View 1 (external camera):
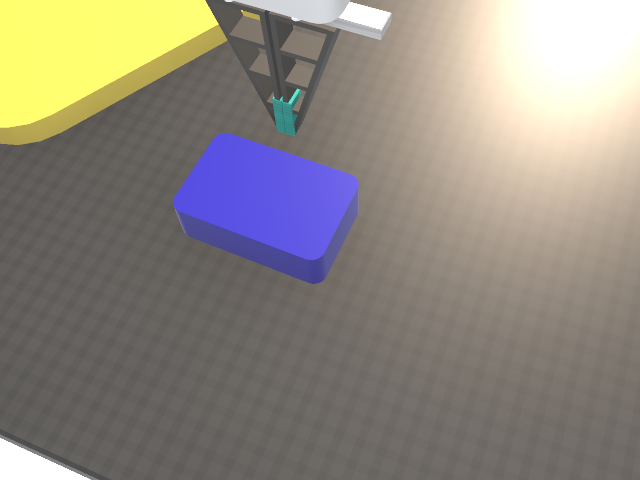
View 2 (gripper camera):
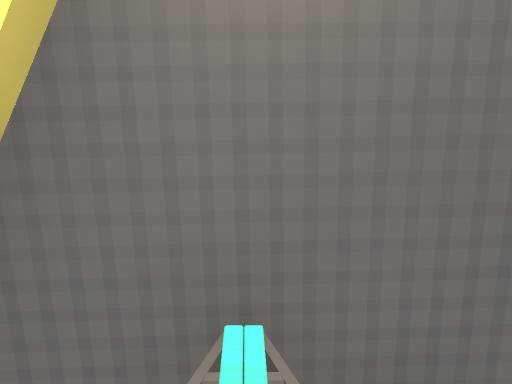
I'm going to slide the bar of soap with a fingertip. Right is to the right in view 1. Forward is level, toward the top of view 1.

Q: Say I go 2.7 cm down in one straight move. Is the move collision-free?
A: No
